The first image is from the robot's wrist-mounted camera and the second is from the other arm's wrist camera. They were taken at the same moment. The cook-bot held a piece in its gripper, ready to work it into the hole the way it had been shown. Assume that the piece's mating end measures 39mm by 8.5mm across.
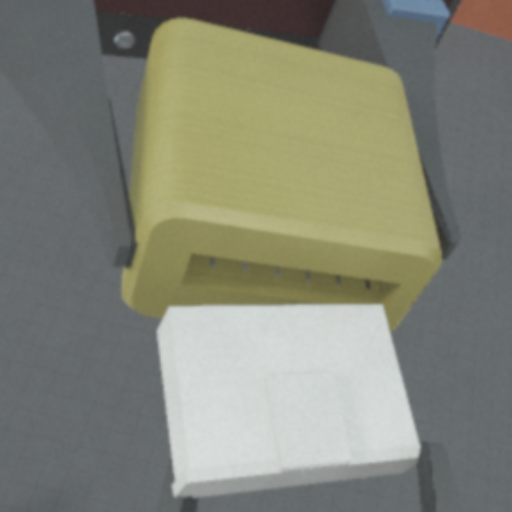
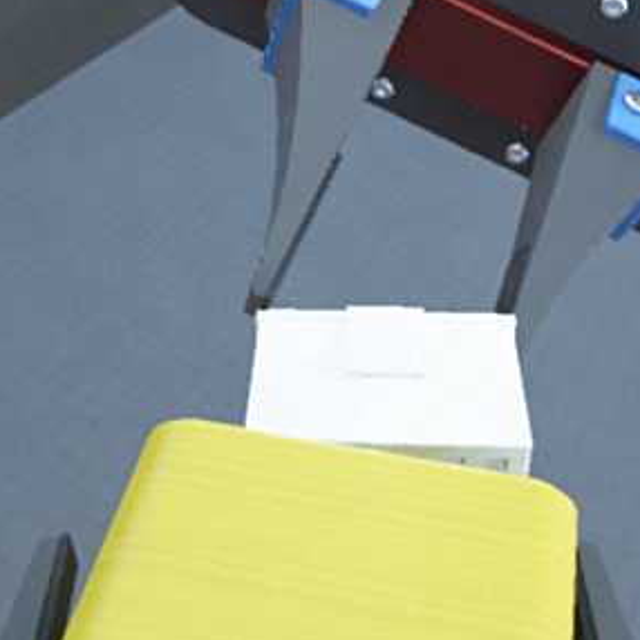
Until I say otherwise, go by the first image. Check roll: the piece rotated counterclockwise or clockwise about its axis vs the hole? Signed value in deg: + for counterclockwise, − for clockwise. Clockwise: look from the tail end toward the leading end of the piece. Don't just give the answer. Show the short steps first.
Across its leading end, its midline runs from (162,317) to (371,314)
Matched to the hole, that would run from (162,318) to (373,313)
So it's rolled about 1° clockwise
Answer: -1
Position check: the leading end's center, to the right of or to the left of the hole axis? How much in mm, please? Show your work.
Leading end at (273,315), hole at (293,284)
Gap along the axis ≈ 7.8 mm
Pushed straight in, it lands at (271,280)
Its miss has a component of 21.8 px left
Scale that way ≈ 5.53 px/mm
Offset = 21.8 / 5.53 = 3.9 mm
Answer: 3.9 mm left
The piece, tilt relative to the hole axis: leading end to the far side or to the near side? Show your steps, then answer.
Leading end at (273,315)
20 mm back along its center line: (295,425)
If it were straight, that would be at (280,419)
The difference has a component of 10.1 px to the far side
At about 2.9 px/mm, that's 10.1 / 2.9 = 3.5 mm
Its tail end leans asin(3.5 / 20) = 10° that way, so its leading end points to the near side
Answer: Near side
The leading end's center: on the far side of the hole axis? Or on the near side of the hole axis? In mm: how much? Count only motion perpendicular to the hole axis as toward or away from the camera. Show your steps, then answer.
The first image: leading end at (273,315), hole at (293,284)
The second image: leading end at (386,464), hole at (345,506)
Let g be the gap along the axis, d the offset away from the first image's camera, and s the offset to the right in the first image
s ≈ -3.9 mm
In the first image it looks 5.2 mm out along the axis: 0.8 g + 0.6 d + 0.01 s = 5.2
In the second image it looks 6.9 mm out along the axis: 0.83 g - 0.54 d + 0.13 s = 6.9
Solving: g = 7.8 mm, d = -1.7 mm
Answer: 1.7 mm to the near side
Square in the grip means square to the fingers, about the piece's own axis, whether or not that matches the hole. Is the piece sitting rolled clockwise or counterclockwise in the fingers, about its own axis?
Clockwise
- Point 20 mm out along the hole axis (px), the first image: (301,380)
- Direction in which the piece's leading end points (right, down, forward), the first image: [-0.22, -0.86, 0.46]
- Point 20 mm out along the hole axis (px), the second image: (371,394)
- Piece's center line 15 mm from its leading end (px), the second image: (385,391)
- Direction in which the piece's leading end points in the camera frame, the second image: [-0.04, 0.59, -0.81]
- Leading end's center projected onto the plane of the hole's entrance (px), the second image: (376,511)
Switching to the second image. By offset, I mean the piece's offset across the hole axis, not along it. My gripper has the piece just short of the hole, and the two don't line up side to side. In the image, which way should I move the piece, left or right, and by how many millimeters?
Left, 4.3 mm
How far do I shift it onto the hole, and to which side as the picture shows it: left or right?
4.3 mm to the left
